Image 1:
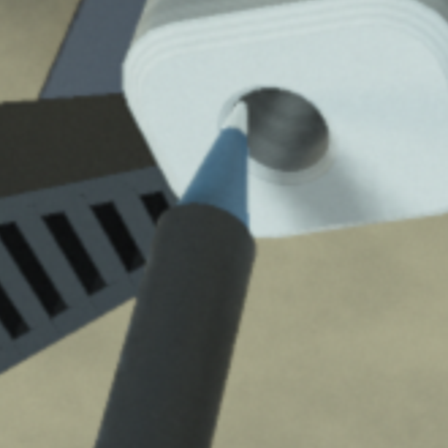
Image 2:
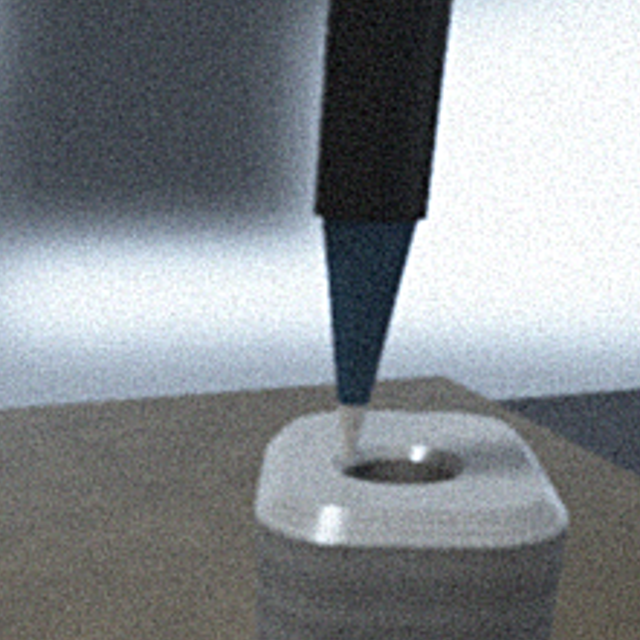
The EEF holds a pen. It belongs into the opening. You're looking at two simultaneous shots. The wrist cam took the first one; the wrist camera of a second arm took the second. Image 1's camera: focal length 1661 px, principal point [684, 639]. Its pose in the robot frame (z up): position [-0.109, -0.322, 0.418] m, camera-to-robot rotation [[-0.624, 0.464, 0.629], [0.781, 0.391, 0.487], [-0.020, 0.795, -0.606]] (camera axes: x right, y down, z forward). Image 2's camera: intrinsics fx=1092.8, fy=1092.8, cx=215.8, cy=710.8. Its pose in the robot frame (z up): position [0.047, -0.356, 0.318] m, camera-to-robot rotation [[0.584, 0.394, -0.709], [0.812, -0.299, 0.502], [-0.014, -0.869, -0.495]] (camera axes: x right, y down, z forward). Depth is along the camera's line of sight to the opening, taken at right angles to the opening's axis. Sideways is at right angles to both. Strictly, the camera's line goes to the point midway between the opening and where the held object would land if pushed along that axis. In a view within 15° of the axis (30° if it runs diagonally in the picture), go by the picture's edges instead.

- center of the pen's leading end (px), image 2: [347, 458]
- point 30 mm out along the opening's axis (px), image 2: [431, 15]
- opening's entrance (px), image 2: [399, 464]
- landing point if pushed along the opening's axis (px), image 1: [243, 99]
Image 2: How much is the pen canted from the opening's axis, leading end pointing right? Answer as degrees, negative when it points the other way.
-3
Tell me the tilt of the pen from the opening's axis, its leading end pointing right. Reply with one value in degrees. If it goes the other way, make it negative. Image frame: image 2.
-3
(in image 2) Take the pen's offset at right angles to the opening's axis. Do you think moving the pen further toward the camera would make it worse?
Yes
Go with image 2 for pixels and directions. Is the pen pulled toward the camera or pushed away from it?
pulled
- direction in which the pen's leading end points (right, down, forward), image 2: [-0.03, 0.87, 0.50]
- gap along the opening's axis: 0.0009 m
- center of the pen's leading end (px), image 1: [241, 105]
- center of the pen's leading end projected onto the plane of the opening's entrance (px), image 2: [347, 469]
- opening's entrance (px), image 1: [278, 136]
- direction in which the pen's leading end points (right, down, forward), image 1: [0.01, -0.82, 0.57]
